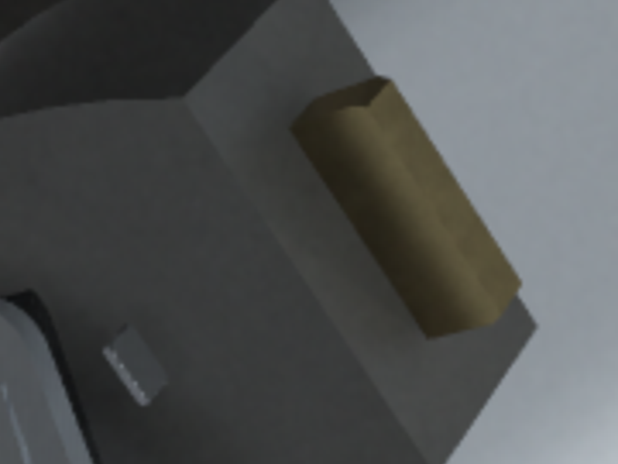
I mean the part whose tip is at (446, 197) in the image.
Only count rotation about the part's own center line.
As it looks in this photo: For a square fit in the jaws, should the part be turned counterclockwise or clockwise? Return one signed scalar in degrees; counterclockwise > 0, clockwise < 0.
-20.0
